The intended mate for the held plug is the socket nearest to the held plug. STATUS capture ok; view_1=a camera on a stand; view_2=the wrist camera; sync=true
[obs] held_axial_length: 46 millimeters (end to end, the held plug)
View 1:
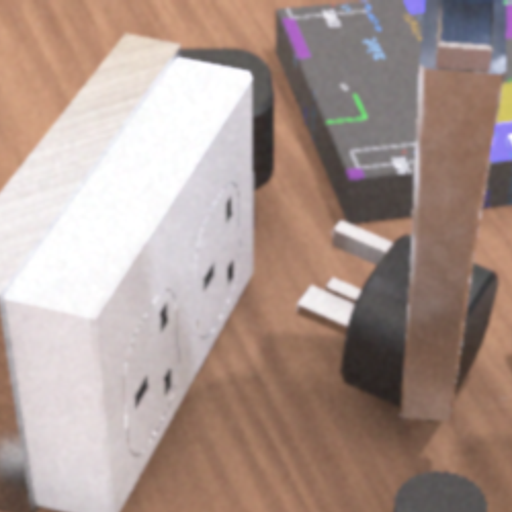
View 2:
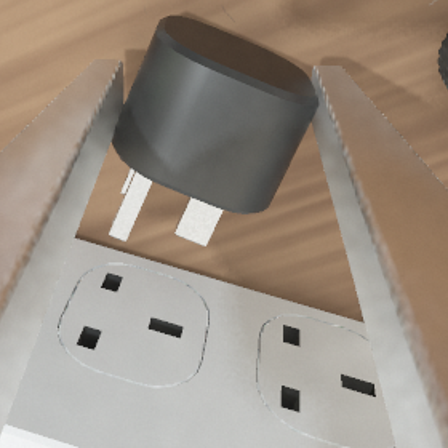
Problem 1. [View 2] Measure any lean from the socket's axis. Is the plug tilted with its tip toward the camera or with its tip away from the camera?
It's tilted 6° with its tip toward the camera.

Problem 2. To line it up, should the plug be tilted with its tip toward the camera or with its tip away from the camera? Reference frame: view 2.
Tilt it 6° with its tip away from the camera.

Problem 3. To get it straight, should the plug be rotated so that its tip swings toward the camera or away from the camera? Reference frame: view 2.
Away from the camera

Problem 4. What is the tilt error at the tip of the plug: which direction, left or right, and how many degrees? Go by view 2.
Left, 9°

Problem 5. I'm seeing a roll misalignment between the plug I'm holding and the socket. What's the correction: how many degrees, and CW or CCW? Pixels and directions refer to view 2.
5° CW
